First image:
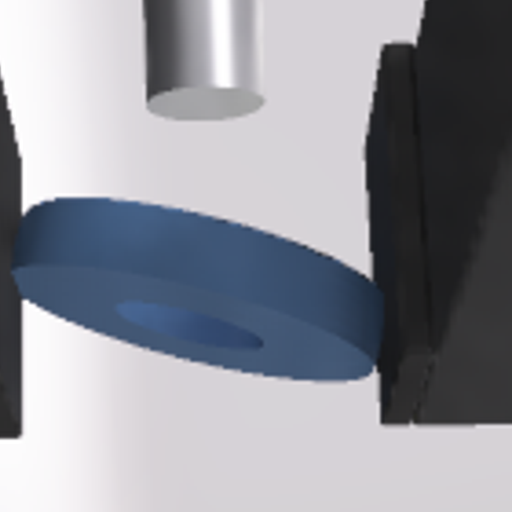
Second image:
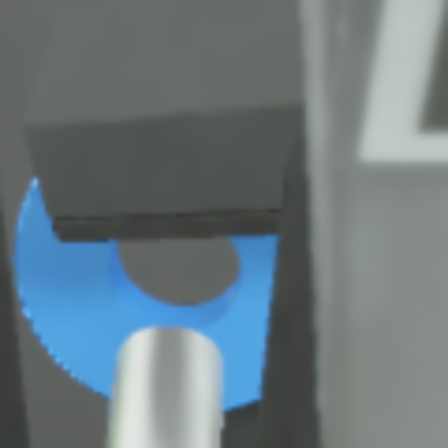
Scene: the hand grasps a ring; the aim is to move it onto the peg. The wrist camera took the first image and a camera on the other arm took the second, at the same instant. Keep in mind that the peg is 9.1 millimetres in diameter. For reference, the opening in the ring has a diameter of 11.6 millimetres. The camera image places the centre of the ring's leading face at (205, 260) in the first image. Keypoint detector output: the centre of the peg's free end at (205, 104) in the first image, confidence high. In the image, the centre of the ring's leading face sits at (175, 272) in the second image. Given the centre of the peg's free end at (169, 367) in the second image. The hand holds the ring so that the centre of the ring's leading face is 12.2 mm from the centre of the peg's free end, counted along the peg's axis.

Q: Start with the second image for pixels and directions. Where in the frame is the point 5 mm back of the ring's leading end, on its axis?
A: (181, 248)
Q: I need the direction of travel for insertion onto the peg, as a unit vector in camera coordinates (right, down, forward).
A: [-0.06, 0.79, -0.60]
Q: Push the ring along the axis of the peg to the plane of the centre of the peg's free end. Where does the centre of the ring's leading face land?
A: (167, 370)
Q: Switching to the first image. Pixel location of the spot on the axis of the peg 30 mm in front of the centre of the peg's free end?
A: (218, 494)
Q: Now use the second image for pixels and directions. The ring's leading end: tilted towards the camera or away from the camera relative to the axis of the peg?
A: towards
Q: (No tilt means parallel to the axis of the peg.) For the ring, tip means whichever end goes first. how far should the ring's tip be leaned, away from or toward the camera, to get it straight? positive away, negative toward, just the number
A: +15°
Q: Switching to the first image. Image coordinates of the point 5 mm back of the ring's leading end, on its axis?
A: (189, 323)
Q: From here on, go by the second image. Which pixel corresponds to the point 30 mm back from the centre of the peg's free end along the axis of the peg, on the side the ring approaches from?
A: (187, 140)
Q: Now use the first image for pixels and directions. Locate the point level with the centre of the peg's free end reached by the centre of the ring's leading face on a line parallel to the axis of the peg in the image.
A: (200, 105)
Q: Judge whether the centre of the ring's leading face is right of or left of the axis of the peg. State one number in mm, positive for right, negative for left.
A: 0
